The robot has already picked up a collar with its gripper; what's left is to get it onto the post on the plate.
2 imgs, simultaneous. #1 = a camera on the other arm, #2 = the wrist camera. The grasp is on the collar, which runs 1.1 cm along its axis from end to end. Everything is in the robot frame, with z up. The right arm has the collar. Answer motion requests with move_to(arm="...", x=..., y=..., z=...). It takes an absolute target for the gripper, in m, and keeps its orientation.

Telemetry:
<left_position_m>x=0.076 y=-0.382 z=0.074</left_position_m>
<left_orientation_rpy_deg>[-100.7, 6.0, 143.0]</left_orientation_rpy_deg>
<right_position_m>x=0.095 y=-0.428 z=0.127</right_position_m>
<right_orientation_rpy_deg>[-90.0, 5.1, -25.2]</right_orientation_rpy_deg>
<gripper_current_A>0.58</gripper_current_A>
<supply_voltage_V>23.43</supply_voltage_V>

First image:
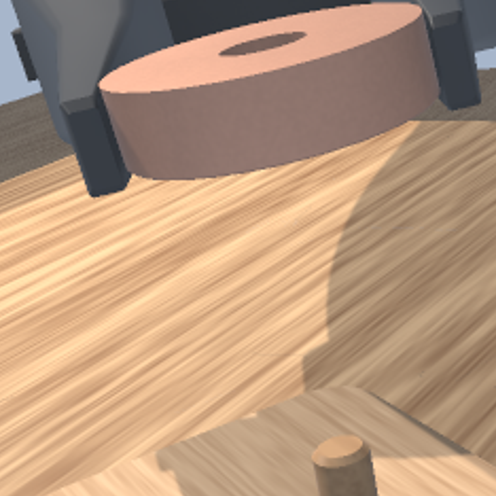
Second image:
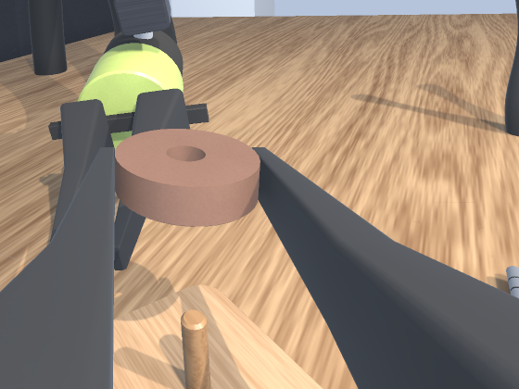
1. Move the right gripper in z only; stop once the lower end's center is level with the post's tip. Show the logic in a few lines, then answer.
Now at x=0.095 y=-0.428 z=0.127
Move by x=0.000 y=0.000 z=-0.045
x: 0.095 + 0.000 = 0.095
y: -0.428 + 0.000 = -0.428
z: 0.127 - 0.045 = 0.082
Answer: move_to(arm="right", x=0.095, y=-0.428, z=0.082)
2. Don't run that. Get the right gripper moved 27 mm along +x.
move_to(arm="right", x=0.122, y=-0.428, z=0.127)
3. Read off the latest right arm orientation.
[-90.0, 5.1, -25.2]
